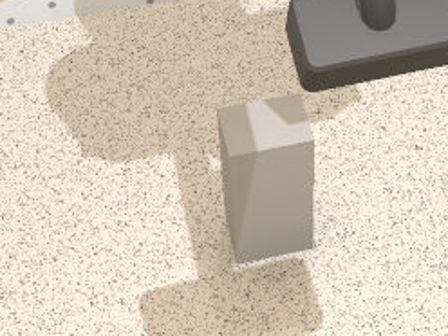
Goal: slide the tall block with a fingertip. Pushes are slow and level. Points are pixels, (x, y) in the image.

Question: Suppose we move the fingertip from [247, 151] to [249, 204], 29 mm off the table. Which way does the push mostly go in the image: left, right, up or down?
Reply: down

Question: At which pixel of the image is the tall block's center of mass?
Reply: [267, 181]

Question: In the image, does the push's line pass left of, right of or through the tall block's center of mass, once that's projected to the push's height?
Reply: Left of it

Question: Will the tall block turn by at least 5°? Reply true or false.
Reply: true
